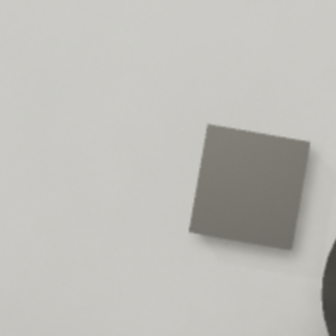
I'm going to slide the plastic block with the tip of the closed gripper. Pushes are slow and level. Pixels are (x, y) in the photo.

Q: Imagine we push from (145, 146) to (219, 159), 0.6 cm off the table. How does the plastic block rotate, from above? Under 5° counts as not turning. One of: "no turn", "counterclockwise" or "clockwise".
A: clockwise
